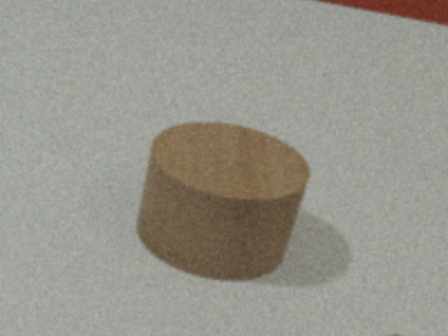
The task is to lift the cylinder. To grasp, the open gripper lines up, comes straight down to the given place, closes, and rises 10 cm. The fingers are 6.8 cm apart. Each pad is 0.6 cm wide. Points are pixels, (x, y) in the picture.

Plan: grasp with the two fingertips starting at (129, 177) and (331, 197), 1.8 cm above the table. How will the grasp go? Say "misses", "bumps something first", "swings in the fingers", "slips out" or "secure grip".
secure grip
